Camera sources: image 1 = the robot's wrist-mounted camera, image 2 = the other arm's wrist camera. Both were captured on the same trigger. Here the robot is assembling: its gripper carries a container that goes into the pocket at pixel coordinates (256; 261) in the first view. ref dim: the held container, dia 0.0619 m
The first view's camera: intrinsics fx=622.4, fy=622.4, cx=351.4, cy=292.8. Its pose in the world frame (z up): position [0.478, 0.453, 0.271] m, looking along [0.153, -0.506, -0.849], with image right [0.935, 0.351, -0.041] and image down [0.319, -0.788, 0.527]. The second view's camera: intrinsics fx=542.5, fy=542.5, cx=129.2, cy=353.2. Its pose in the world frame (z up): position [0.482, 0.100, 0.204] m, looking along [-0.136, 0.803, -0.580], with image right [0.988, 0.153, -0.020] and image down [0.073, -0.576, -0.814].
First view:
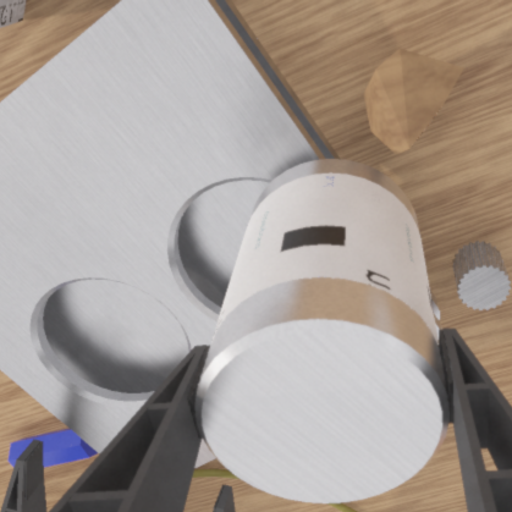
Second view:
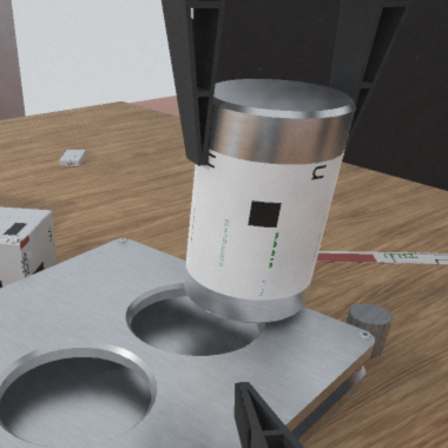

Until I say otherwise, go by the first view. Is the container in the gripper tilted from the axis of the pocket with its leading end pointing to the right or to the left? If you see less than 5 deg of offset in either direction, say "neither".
neither

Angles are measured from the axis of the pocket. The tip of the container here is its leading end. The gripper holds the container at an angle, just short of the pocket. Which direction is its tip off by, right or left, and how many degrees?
Left, 2 degrees

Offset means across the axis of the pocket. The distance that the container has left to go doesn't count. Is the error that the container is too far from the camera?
No

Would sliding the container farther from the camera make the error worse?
No

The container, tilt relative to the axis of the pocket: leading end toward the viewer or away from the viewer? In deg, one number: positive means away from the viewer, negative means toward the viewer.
-2

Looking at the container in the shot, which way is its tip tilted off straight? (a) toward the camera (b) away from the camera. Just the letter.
a

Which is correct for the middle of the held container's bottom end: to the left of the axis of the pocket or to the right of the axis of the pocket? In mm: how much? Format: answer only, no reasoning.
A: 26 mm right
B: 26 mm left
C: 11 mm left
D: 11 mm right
A

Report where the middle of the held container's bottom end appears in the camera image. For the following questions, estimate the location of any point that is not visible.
(334, 236)

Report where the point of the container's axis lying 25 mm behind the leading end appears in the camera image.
(331, 273)

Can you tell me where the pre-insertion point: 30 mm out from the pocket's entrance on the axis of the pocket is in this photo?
(241, 303)

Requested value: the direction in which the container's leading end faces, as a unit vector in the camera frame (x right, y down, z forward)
[0.01, -0.56, 0.83]

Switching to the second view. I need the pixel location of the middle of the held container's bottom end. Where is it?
(243, 291)

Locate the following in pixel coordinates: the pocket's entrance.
(194, 315)

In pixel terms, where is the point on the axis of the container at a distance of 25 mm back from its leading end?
(251, 247)

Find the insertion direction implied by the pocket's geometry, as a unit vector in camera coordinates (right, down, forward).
[0.02, 0.81, 0.58]

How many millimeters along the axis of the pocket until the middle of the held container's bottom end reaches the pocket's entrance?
3 mm

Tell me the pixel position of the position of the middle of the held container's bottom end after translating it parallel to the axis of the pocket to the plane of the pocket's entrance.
(243, 296)

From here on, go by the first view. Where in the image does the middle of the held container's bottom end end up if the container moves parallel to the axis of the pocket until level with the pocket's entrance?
(334, 233)

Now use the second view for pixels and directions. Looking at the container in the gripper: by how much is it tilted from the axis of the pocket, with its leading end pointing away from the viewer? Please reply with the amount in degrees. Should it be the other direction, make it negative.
2

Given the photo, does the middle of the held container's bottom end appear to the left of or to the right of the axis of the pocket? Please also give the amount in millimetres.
23 mm right
